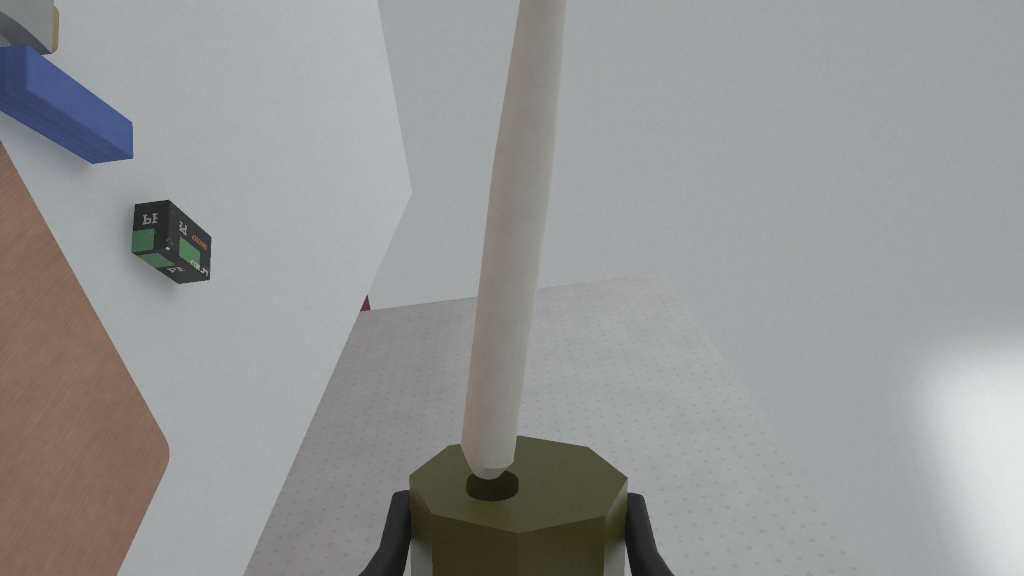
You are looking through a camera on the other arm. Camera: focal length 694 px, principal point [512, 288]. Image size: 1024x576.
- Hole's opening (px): [492, 484]
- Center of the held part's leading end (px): [484, 468]
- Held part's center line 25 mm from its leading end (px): [498, 356]
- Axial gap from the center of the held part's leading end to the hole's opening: 0.35 cm
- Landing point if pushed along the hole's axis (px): [484, 484]

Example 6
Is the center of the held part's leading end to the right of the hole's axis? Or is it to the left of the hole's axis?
Left

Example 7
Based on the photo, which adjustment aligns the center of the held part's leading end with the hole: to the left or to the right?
Right

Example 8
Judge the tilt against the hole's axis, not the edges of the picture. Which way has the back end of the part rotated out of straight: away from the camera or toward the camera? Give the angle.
Toward the camera, 6°

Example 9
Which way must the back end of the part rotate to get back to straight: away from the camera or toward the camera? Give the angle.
Away from the camera, 6°

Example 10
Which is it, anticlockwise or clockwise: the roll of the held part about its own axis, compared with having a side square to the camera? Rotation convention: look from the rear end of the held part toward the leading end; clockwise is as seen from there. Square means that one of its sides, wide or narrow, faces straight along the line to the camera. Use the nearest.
Anticlockwise

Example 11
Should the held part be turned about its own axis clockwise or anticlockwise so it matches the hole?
Clockwise

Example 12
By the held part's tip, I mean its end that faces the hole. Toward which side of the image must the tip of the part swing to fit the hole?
Right
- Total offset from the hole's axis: 0.16 cm
